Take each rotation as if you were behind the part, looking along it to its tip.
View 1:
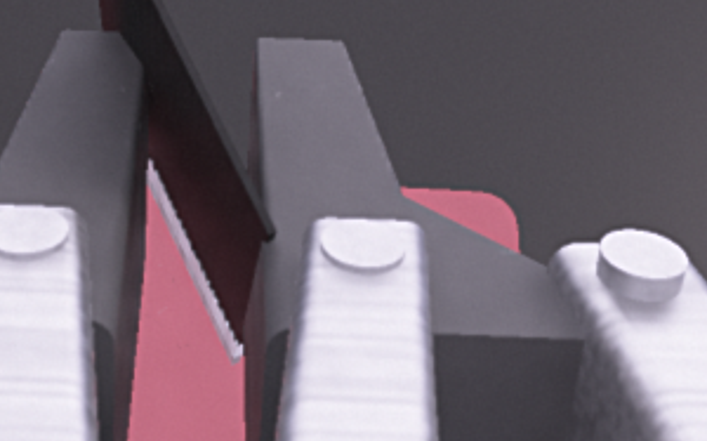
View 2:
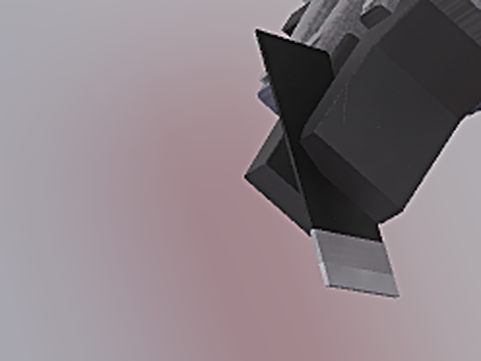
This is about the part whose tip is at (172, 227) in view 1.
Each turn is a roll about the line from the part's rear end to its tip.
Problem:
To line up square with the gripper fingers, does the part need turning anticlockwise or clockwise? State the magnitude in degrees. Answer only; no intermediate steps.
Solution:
Clockwise, 27.1°
